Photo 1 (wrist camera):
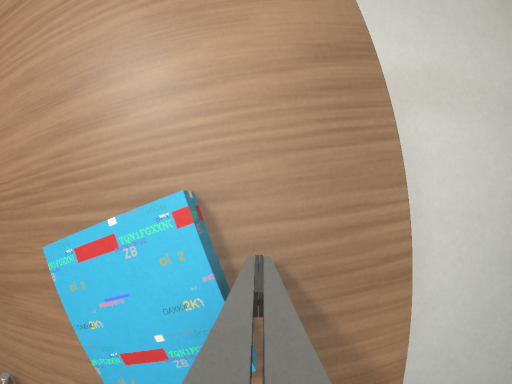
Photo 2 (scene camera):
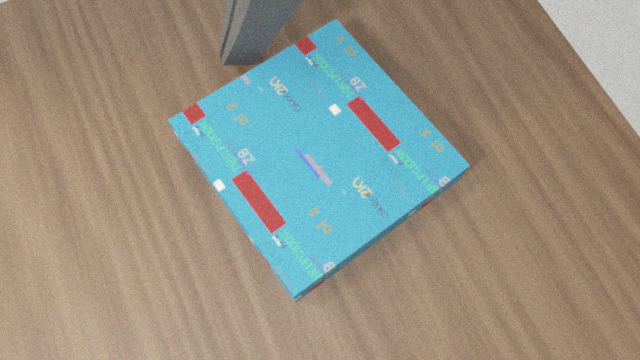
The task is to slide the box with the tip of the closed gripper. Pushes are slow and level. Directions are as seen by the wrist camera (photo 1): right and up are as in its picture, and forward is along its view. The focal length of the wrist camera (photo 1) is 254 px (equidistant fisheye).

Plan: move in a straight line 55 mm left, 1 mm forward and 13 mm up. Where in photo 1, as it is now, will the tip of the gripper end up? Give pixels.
(159, 242)

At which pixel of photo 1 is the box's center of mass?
(139, 306)

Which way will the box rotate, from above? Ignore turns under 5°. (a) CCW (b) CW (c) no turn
a
